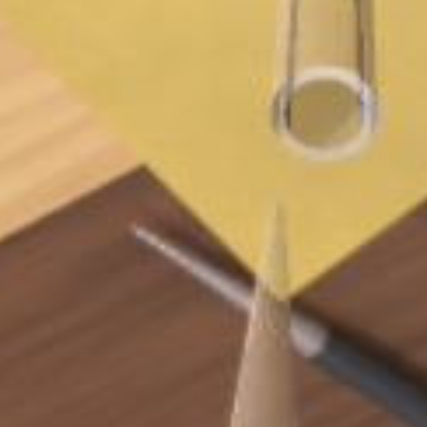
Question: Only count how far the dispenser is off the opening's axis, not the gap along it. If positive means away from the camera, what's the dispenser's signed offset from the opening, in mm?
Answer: +6.1 mm
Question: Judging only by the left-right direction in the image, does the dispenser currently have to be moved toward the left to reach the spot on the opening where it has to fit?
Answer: No
